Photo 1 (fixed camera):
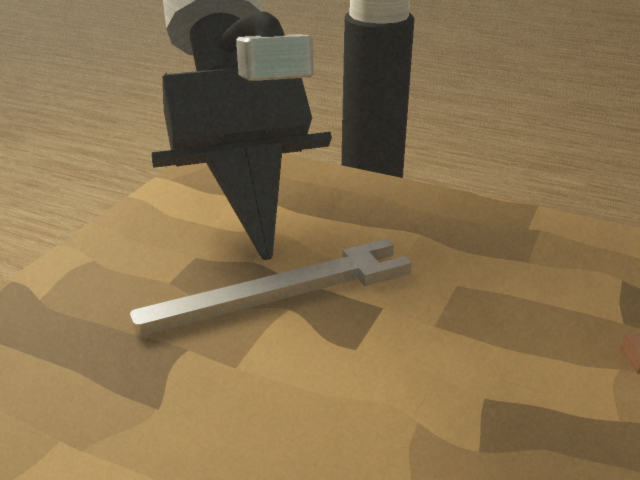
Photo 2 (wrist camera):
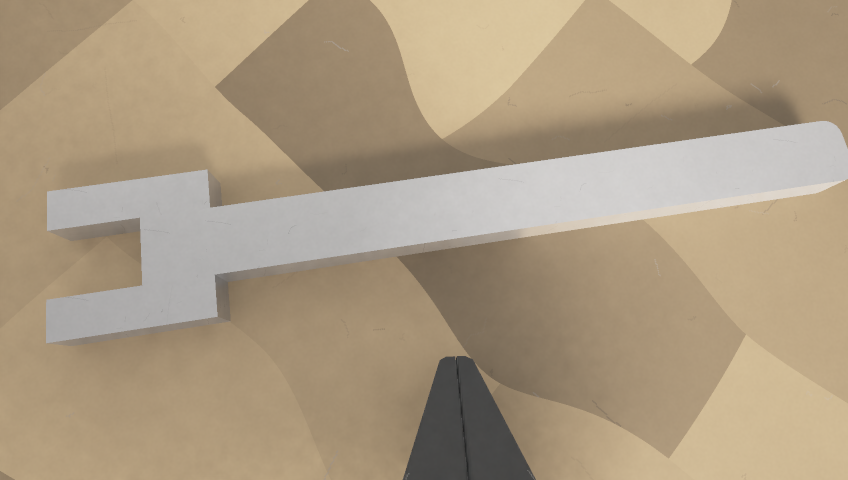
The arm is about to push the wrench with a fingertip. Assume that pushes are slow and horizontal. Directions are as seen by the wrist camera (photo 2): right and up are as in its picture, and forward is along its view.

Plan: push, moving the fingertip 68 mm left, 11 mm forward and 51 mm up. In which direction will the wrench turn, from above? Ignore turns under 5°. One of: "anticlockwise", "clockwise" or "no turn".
clockwise

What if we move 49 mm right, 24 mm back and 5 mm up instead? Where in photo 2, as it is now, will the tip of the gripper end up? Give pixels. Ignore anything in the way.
[750, 361]
